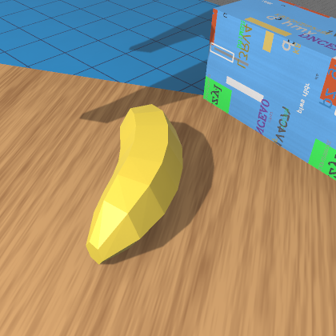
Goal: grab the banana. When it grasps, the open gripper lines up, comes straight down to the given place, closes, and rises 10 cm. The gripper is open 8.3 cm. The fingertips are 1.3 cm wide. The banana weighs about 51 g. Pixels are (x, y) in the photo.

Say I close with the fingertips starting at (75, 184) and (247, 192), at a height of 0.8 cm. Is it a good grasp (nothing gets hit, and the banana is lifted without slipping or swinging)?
Yes
